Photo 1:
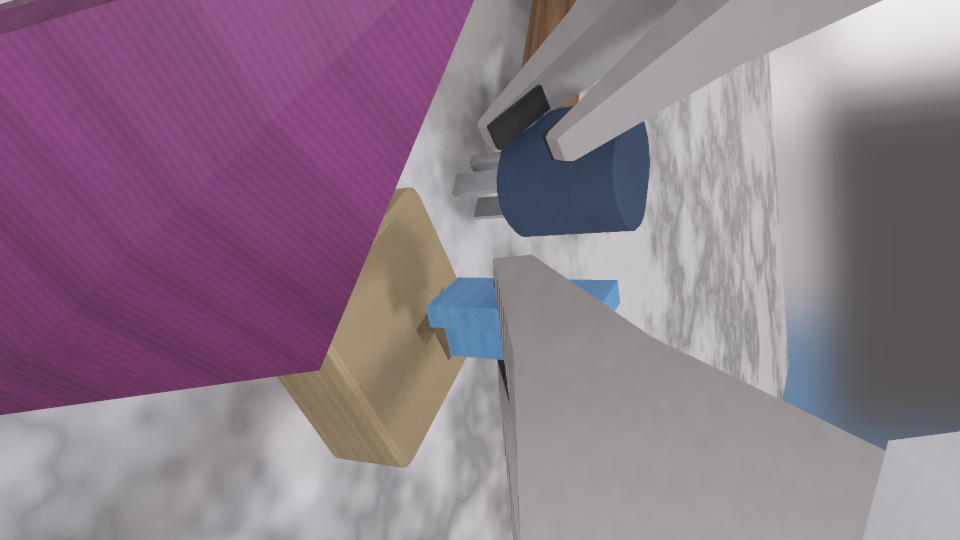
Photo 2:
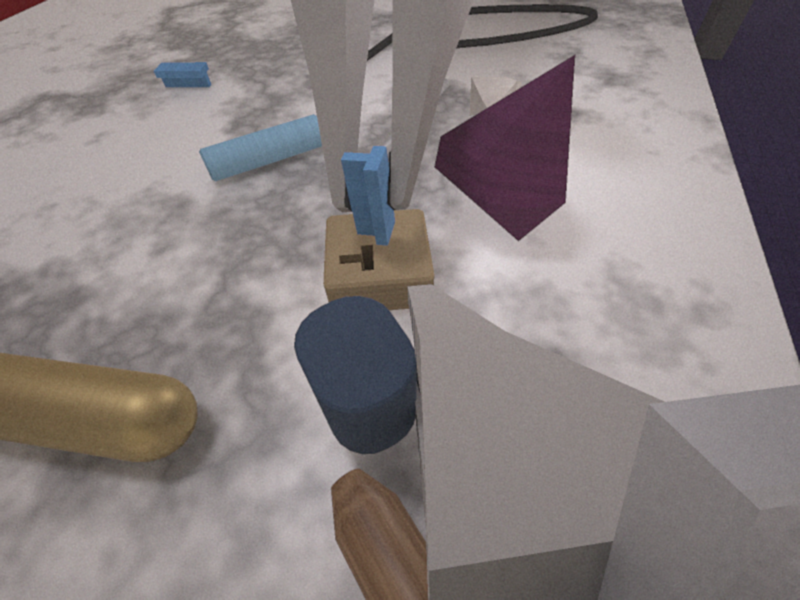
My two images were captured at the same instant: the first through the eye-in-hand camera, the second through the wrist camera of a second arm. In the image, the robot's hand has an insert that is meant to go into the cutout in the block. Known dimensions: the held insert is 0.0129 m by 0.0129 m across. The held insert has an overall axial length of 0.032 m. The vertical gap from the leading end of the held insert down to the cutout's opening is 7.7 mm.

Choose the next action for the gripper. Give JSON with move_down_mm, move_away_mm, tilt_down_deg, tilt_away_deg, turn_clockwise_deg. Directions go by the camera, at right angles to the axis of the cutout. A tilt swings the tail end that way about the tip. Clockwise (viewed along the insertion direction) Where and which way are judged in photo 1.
{"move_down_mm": 2.0, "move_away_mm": 9.6, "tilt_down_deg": -2, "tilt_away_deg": -2, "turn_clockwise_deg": -16}
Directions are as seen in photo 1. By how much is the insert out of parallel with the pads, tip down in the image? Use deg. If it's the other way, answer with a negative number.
8
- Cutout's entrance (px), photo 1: [442, 331]
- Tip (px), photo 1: [449, 321]
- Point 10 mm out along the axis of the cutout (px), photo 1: [483, 332]
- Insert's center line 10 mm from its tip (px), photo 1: [495, 323]
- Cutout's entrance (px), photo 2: [356, 258]
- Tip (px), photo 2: [375, 232]
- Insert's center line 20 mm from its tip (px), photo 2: [367, 188]
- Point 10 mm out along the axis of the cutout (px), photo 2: [352, 239]
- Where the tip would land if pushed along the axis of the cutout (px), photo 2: [376, 246]
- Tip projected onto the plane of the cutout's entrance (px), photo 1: [416, 320]
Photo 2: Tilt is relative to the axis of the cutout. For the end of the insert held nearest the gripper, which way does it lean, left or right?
left
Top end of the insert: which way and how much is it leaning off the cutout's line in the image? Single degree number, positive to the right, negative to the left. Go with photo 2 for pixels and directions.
-3°
